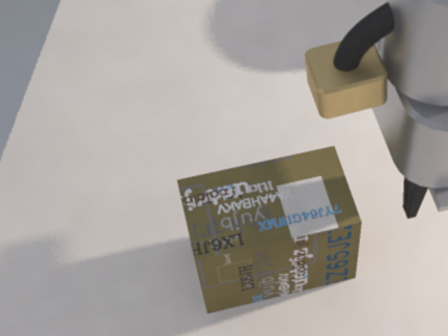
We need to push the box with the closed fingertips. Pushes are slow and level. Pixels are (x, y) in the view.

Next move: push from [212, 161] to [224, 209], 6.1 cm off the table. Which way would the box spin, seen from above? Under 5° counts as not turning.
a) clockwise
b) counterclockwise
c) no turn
b
